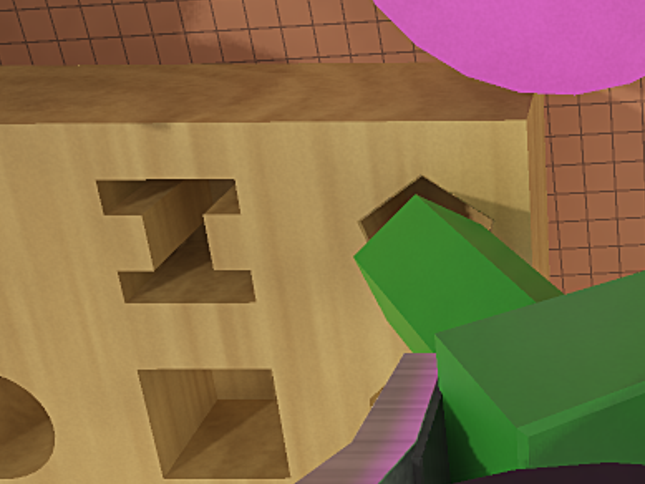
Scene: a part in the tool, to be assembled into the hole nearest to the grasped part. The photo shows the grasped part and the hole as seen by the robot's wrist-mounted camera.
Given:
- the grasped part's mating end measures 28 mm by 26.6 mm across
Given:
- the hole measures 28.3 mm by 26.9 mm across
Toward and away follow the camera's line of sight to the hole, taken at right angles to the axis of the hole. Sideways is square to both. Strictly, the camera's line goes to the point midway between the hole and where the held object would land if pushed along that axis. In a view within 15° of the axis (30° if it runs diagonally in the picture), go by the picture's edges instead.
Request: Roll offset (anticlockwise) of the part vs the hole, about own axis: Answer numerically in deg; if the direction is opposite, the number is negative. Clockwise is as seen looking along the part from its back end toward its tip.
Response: 0

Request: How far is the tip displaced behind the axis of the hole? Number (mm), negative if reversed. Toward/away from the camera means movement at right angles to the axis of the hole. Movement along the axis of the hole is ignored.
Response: 0

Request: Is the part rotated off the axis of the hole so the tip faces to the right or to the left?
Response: left

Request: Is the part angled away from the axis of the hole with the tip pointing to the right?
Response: no

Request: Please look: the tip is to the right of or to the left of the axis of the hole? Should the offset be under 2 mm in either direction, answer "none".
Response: none
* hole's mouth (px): (427, 241)
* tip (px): (420, 258)
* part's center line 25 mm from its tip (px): (471, 311)
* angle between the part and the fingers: 33°
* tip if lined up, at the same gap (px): (420, 258)
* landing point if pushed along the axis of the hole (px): (427, 241)
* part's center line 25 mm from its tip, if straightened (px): (395, 317)
